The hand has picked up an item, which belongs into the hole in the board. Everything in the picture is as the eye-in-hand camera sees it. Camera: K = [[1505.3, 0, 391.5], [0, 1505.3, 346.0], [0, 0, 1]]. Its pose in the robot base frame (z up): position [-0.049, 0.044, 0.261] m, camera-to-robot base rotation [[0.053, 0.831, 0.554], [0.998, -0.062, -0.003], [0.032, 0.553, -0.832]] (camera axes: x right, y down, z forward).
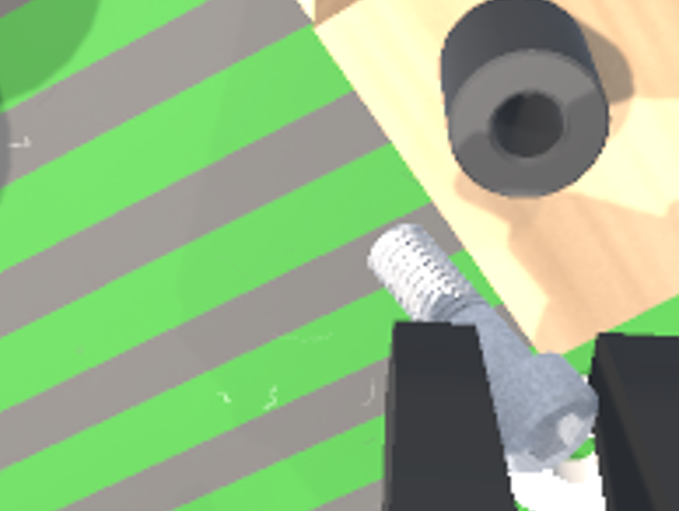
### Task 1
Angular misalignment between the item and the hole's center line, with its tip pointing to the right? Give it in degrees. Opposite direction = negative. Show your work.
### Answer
Tip at (396, 248)
20 mm back along its center line: (525, 400)
If it were straight, that would be at (404, 377)
The difference has a component of 113.8 px to the right
At about 12.64 px/mm, that's 113.8 / 12.64 = 9.0 mm
Its tail end leans asin(9.0 / 20) = 27° that way, so its tip points to the left
Final answer: -27
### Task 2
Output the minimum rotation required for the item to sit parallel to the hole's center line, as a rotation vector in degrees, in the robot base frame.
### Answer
[29, -16, 0]
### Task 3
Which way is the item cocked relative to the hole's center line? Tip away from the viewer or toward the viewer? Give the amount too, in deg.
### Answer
toward, 21°
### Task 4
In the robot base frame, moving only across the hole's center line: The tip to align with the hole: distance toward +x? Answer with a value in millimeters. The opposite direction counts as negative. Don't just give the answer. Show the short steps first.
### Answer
Move to the right ≈ 13.6 mm, along [-0.11, 0.99, 0.00]
Move away from the viewer ≈ -3.6 mm, along [0.99, 0.11, 0.00]
x: 13.6 × -0.11 + -3.6 × 0.99 = -5.1 mm
Final answer: -5.1
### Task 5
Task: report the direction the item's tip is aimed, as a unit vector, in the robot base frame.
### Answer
[-0.26, -0.48, -0.84]
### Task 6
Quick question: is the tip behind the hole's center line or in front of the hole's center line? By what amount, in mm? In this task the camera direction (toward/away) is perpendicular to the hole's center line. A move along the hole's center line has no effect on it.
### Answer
behind, 3.6 mm
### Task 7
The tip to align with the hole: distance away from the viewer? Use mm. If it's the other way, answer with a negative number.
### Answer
-3.6
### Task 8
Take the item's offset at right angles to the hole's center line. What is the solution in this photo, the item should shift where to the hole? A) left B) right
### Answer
B
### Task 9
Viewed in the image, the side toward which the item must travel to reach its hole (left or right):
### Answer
Right
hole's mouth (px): (529, 128)
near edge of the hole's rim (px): (525, 95)
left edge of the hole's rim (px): (494, 133)
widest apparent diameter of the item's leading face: 66 px
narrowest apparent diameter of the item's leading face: 38 px
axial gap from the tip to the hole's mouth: 11.9 mm
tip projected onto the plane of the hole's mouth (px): (391, 185)
